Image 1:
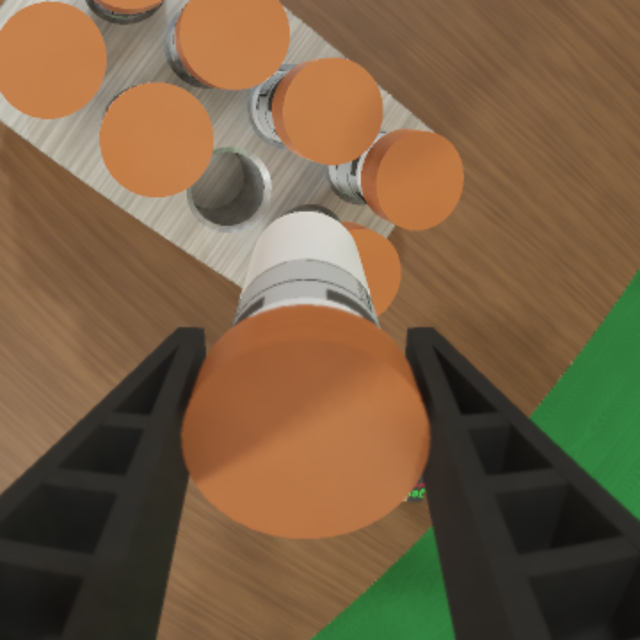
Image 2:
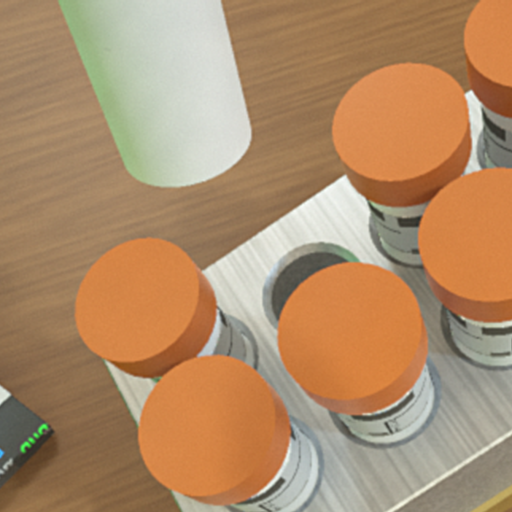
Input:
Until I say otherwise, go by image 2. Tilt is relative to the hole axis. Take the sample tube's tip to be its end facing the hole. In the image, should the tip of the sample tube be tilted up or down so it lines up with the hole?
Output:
up
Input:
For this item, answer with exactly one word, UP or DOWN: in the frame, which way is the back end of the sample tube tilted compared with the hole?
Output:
UP
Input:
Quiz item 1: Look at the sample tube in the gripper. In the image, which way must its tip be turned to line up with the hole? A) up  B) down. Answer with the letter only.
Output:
A
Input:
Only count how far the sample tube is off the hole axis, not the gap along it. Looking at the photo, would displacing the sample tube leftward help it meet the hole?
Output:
No
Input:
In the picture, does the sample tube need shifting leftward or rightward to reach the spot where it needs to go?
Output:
It needs shifting rightward.
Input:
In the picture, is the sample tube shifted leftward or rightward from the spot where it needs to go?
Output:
It's shifted leftward.
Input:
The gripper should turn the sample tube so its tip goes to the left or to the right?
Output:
So the tip goes to the right.
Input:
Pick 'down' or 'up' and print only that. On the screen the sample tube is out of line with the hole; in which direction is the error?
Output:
down
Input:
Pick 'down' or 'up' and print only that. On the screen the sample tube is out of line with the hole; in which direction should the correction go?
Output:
up
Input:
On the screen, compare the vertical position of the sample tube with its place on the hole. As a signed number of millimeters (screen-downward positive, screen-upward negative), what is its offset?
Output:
+0.9 mm
